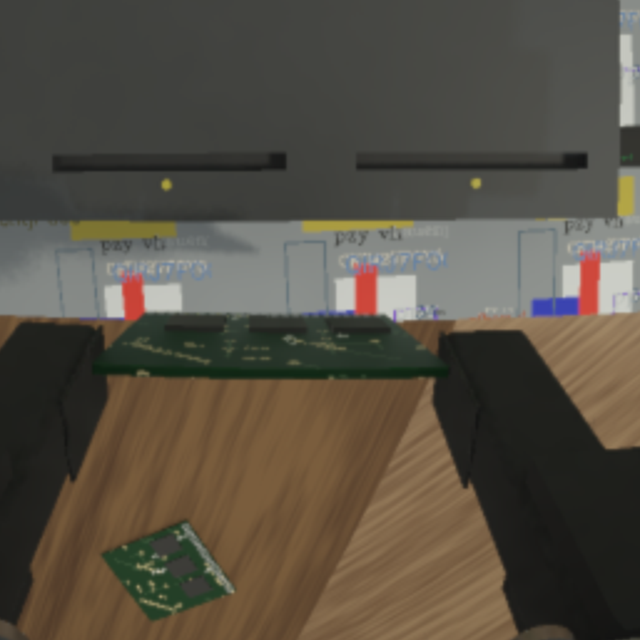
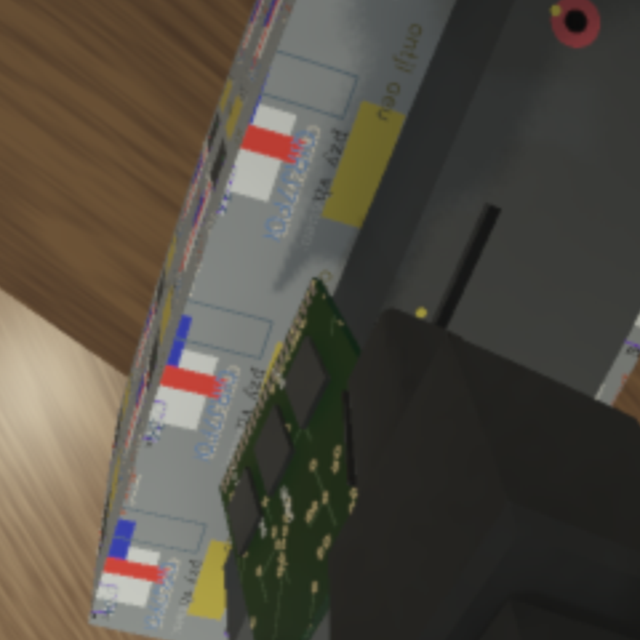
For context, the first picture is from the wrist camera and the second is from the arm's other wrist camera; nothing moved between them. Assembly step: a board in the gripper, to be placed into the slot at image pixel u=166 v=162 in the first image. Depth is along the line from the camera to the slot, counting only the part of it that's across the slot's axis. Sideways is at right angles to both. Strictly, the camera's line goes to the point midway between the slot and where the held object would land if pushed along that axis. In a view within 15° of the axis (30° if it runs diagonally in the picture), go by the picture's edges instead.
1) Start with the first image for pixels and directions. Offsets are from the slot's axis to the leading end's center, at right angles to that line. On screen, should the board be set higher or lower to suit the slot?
higher
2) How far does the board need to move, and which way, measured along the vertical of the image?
30 mm toward the top
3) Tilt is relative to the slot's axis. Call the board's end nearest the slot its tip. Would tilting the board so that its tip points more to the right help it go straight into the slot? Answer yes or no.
yes
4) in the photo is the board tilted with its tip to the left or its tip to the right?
left
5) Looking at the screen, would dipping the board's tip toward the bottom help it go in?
No
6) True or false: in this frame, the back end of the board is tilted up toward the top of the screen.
True
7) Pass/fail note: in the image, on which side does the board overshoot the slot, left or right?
Right
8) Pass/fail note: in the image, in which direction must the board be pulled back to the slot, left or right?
Left
